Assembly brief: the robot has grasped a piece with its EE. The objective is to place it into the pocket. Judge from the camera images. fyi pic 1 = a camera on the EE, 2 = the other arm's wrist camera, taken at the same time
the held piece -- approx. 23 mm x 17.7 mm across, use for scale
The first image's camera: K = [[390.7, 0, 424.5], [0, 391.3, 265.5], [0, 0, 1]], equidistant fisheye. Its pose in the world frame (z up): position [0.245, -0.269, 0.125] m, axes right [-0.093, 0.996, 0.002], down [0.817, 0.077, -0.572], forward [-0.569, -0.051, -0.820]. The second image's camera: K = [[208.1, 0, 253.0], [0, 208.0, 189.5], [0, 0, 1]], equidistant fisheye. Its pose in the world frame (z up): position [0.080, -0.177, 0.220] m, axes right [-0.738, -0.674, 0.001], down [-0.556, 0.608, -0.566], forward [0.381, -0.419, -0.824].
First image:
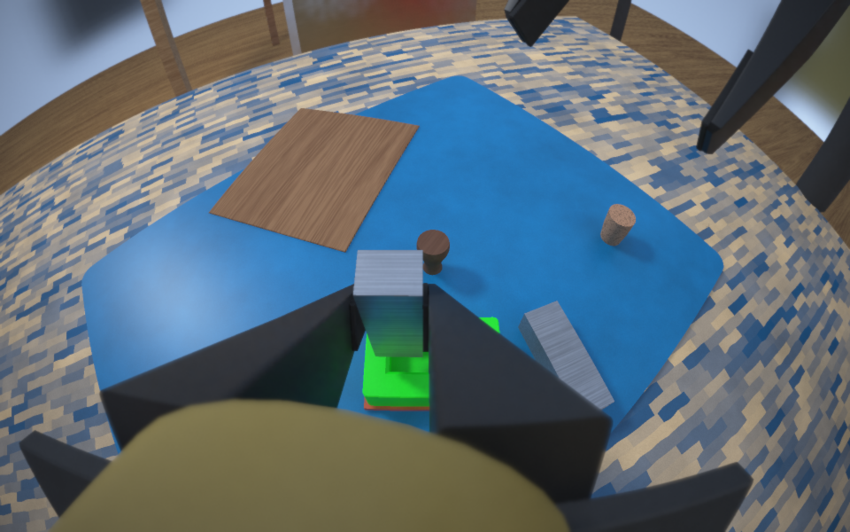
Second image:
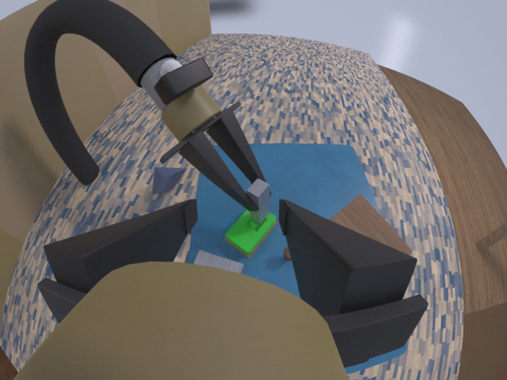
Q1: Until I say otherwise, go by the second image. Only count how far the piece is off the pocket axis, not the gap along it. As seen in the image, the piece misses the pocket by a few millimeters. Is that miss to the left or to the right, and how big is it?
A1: To the right, 6 mm
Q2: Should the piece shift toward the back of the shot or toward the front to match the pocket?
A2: Toward the front
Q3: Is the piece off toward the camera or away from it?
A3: away
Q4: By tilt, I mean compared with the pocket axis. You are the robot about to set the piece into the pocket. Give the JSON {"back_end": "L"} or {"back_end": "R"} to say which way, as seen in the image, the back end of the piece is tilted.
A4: {"back_end": "L"}
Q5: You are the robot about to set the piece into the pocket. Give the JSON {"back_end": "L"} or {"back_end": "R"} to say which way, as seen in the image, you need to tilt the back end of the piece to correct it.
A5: {"back_end": "R"}
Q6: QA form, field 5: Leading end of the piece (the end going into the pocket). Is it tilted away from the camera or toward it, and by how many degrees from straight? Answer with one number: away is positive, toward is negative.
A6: -2°
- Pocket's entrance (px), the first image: (412, 353)
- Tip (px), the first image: (399, 340)
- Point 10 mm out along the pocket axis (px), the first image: (412, 346)
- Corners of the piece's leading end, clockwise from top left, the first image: (377, 323), (422, 323), (422, 357), (375, 356)
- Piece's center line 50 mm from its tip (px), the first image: (392, 295)
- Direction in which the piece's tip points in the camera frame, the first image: [-0.01, 0.50, 0.86]
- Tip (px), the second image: (260, 215)
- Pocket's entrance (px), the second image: (256, 221)
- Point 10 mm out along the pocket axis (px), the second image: (256, 218)
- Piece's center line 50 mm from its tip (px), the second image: (258, 196)
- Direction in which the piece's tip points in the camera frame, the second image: [0.06, 0.60, 0.80]
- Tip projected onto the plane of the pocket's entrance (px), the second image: (259, 219)
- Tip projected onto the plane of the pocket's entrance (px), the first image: (400, 349)
